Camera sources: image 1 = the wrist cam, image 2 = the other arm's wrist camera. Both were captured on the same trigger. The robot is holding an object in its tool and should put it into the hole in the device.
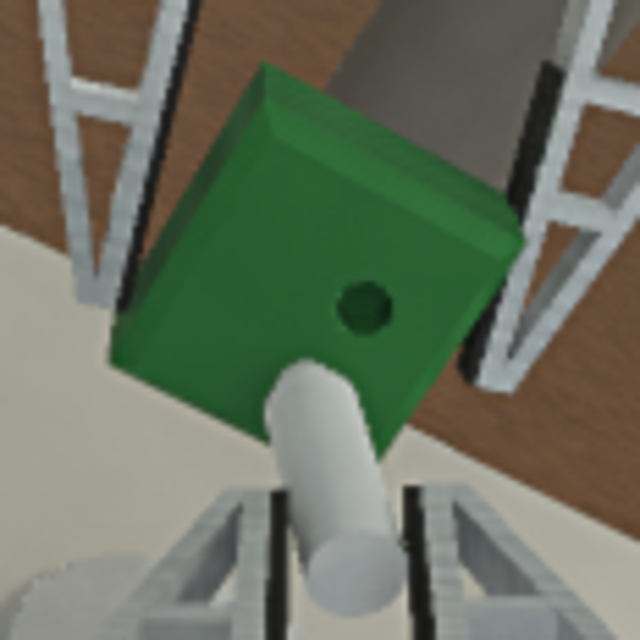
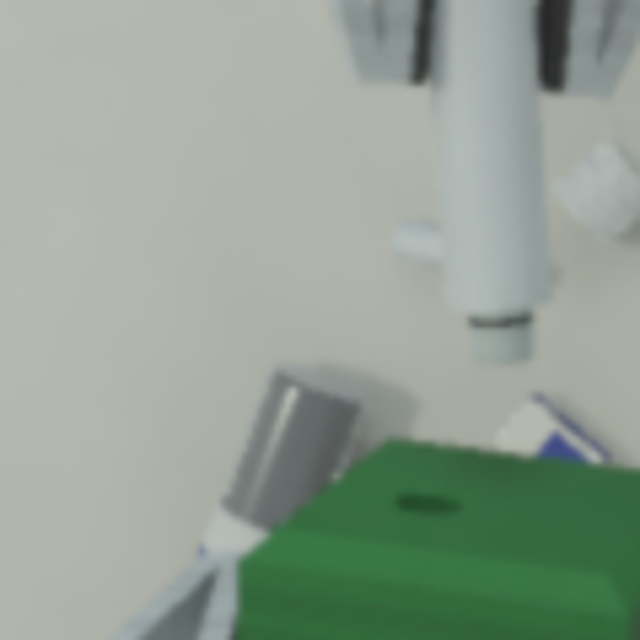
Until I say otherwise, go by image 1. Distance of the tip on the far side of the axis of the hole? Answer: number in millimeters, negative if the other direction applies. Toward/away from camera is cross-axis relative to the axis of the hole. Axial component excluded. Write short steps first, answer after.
Image 1: tip at (304, 384), hole at (364, 309)
Image 2: tip at (503, 359), hole at (429, 501)
Let g be the gap along the axis, d the offset away from image 1's camera, and s the offset to the right in image 1
s ≈ -6.7 mm
In image 1 it looks 6.3 mm out along the axis: 0.41 g + 0.91 d + 0.04 s = 6.3
In image 2 it looks 12.0 mm out along the axis: 0.95 g + 0.29 d - 0.1 s = 12.0
Solving: g = 11.3 mm, d = 2.1 mm
Answer: +2.1
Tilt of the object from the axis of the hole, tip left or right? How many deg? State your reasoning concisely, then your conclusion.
Tip at (304, 384)
30 mm back along its center line: (354, 565)
If it were straight, that would be at (315, 546)
The difference has a component of 37.2 px right
At about 12.15 px/mm, that's 37.2 / 12.15 = 3.1 mm
Its tail end leans asin(3.1 / 30) = 6° that way, so its tip points left
Answer: left, 6°
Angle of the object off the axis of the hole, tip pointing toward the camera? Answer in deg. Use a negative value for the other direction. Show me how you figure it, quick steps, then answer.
If it were straight, the object would be seen about 26° from end-on
It's seen about 31° from end-on
Its tail end leans 31 - 26 = 5° away from the camera, so its tip points toward the camera
Answer: +5
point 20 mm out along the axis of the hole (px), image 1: (377, 398)
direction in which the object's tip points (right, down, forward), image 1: [-0.17, -0.55, 0.82]
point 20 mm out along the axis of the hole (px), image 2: (441, 259)
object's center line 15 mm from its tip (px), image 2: (491, 177)
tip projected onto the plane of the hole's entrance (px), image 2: (496, 488)
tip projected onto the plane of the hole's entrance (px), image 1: (301, 336)
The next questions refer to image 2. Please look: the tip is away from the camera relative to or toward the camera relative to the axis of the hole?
away
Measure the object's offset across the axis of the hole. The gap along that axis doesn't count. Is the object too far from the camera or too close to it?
Too far from the camera, by 4.4 mm.
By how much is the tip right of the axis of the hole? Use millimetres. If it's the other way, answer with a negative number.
+5.4
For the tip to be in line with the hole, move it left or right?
left
